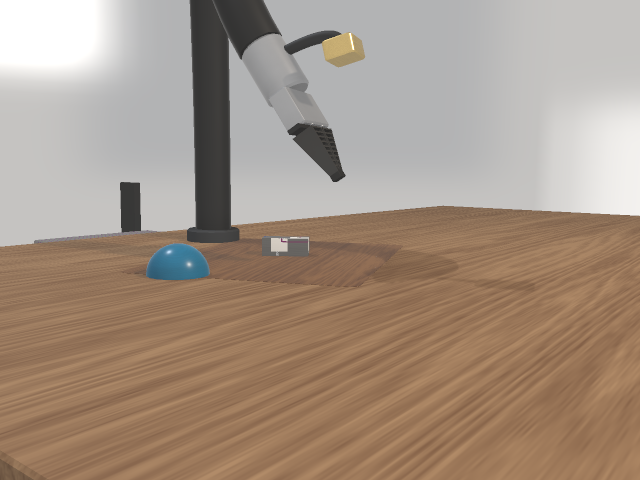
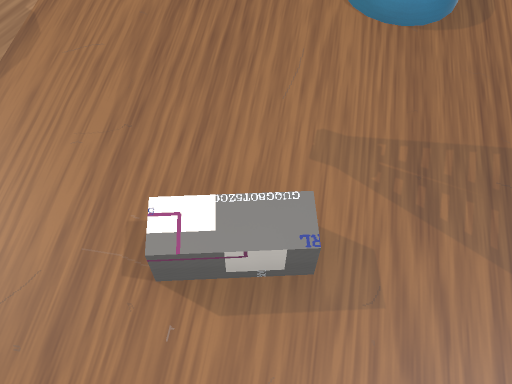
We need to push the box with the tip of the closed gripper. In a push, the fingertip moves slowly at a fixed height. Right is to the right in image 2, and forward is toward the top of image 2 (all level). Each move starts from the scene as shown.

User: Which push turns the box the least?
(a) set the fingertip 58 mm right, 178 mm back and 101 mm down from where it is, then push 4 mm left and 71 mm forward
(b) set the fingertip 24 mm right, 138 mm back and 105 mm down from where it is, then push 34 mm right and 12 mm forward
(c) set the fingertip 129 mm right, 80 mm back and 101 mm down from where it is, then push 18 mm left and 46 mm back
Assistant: (b)

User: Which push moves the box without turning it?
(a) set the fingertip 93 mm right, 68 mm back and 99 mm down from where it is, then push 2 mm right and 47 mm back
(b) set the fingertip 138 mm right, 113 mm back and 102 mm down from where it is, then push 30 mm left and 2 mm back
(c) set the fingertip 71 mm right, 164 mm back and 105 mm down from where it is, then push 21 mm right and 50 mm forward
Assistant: (b)

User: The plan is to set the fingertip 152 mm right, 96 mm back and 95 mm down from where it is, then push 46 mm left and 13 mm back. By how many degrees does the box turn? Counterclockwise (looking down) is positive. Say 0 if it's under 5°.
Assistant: 0

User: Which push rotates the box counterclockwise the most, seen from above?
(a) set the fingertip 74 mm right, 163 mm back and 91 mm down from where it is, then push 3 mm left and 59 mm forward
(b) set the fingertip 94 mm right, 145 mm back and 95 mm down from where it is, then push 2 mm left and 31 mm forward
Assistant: (b)
